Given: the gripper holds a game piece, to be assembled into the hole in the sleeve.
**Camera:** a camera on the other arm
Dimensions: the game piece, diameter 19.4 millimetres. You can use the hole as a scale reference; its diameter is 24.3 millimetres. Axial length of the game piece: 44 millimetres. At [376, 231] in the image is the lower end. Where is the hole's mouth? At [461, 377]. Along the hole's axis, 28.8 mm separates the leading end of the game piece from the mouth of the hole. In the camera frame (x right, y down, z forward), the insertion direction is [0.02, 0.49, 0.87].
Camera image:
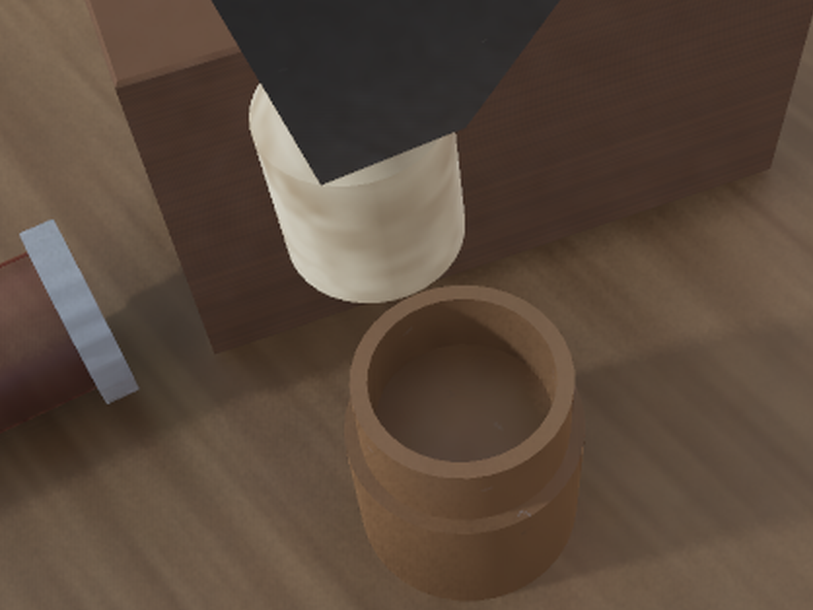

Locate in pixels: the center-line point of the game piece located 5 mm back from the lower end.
[370, 202]

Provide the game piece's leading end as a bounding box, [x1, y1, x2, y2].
[292, 166, 460, 301]

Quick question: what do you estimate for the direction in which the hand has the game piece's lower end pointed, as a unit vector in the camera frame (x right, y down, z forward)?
[0.06, 0.49, 0.87]

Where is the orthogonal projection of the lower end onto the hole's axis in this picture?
[454, 240]

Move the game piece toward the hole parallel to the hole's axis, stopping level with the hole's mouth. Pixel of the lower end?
[396, 369]

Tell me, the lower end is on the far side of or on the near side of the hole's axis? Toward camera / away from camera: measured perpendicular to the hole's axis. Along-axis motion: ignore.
far side

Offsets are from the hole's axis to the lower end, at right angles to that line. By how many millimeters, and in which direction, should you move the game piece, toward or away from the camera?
2.2 mm toward the camera

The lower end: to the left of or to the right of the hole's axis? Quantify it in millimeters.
left, 8.3 mm

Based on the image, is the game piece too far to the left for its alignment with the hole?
Yes

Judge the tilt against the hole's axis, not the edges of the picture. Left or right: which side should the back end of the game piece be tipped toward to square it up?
Right

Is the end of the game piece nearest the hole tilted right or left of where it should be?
right
